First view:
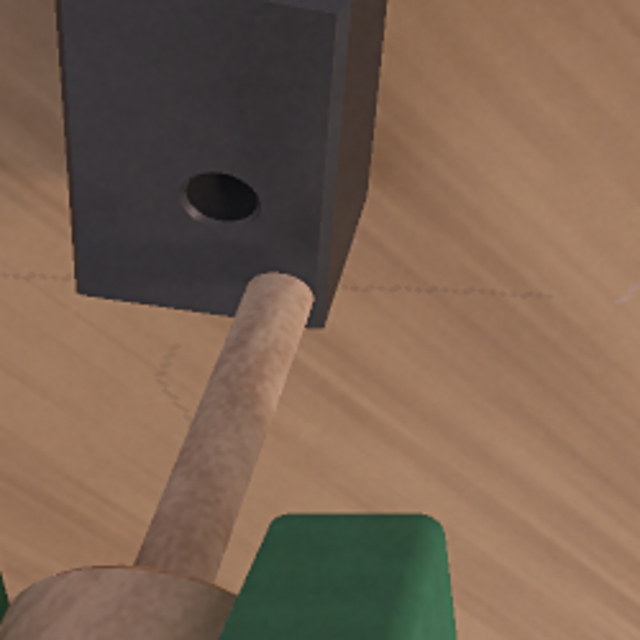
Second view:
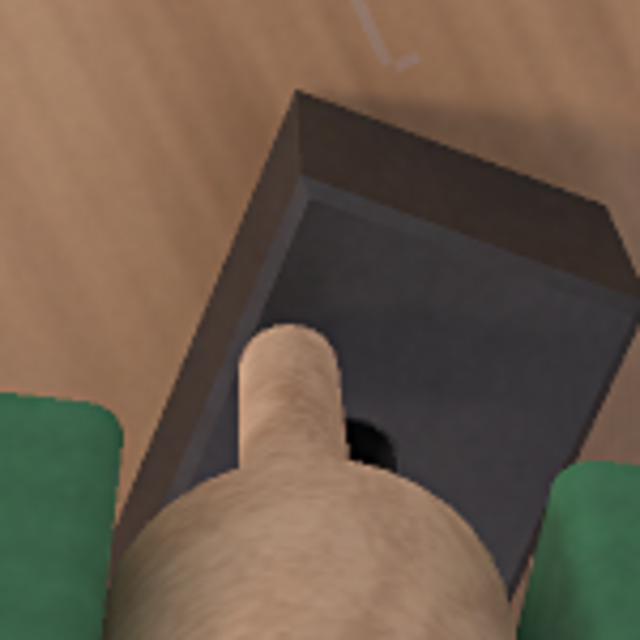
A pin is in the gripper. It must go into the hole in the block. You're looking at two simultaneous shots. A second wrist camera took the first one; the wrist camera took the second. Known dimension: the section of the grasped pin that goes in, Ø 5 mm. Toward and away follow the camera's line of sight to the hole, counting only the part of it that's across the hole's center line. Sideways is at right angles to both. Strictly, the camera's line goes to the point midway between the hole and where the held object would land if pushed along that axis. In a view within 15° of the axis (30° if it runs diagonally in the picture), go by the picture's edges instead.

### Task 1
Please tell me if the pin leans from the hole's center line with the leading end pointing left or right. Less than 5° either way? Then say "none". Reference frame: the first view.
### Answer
none
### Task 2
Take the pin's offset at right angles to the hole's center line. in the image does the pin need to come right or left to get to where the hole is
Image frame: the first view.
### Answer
left
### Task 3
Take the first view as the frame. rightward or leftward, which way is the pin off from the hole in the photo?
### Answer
rightward
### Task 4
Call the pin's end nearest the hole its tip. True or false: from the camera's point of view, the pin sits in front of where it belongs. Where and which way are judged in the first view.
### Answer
False
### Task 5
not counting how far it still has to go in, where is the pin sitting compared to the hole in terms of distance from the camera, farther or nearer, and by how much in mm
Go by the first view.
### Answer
farther, 4 mm
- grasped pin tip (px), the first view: (280, 295)
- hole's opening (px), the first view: (220, 201)
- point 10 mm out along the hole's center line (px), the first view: (172, 305)
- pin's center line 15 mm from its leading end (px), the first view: (213, 471)
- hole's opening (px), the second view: (347, 469)
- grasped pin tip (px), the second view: (288, 371)
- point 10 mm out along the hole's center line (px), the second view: (356, 563)
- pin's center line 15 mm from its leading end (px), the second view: (297, 510)
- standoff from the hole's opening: 3 mm
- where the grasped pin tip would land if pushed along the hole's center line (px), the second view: (287, 344)
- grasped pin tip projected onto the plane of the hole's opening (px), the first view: (292, 261)
